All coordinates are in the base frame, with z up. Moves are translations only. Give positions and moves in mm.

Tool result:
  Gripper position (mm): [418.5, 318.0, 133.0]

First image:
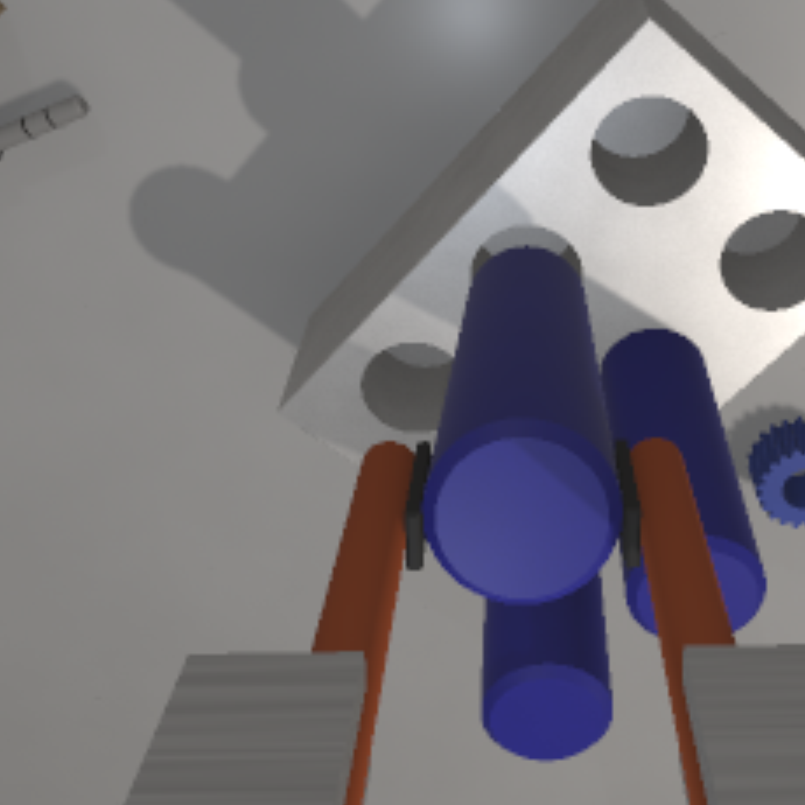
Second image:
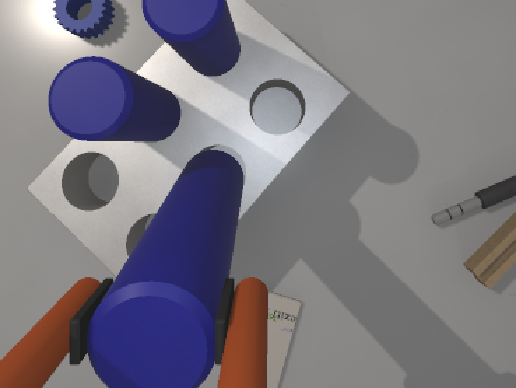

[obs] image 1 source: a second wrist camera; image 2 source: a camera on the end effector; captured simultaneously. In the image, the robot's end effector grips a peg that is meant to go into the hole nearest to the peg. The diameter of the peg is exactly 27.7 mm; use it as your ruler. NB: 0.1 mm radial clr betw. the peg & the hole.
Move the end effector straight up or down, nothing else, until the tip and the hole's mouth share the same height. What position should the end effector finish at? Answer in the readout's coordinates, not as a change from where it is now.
[418.5, 318.0, 117.9]

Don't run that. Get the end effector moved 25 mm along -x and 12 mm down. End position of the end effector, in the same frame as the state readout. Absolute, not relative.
[393.5, 318.0, 121.0]
